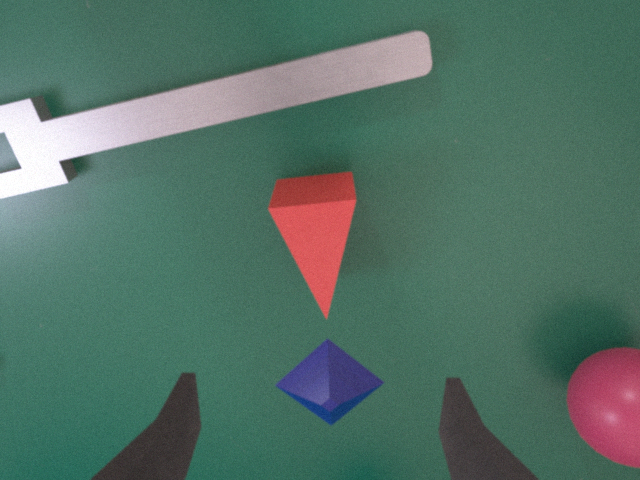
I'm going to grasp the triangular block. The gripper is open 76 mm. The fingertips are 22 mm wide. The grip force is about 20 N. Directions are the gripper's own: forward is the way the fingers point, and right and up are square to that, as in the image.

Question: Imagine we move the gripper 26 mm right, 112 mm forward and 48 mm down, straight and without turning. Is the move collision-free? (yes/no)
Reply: yes
